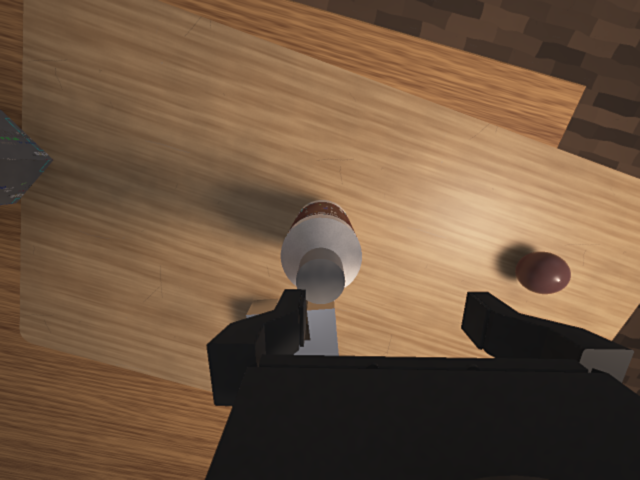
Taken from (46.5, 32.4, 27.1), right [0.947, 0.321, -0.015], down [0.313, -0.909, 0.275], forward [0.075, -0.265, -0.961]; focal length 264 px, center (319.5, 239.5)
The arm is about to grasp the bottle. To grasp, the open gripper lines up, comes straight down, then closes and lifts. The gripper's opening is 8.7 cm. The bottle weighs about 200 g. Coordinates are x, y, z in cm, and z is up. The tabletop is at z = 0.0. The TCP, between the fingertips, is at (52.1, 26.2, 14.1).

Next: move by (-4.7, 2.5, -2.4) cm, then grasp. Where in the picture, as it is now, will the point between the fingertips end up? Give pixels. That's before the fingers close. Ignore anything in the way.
(319, 230)

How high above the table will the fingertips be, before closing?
11.7 cm

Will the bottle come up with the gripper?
No

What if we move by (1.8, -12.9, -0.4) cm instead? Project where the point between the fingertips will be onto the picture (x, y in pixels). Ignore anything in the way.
(335, 466)

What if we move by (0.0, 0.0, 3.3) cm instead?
(401, 349)
